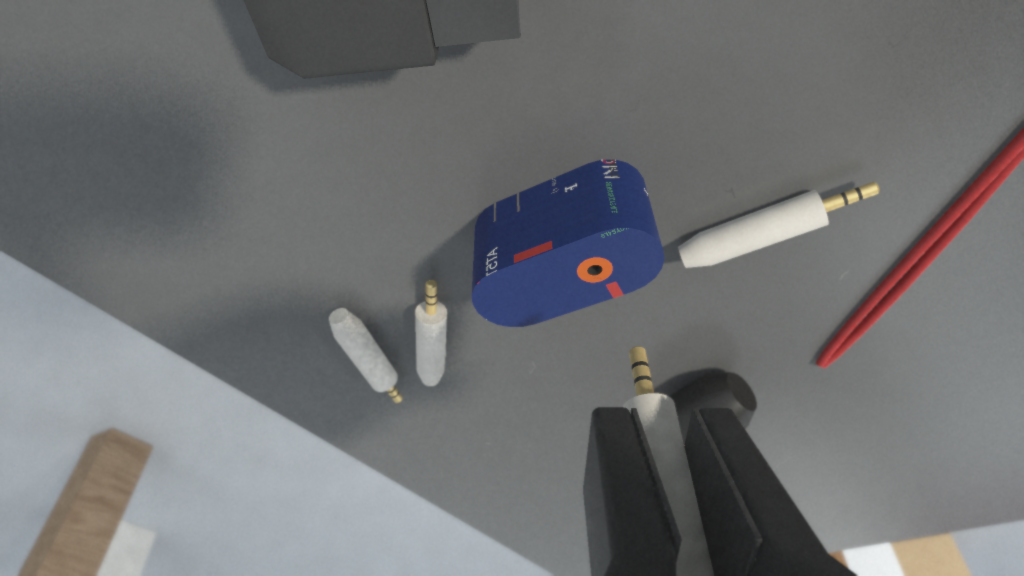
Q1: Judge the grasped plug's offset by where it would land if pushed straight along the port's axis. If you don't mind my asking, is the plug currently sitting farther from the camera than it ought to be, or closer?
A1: closer
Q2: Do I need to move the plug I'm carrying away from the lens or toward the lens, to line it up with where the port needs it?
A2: I need to move it away from the lens.
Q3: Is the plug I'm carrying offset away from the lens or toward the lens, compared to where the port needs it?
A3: It's offset toward the lens.
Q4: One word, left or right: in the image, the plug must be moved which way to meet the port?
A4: left
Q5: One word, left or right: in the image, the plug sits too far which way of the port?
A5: right
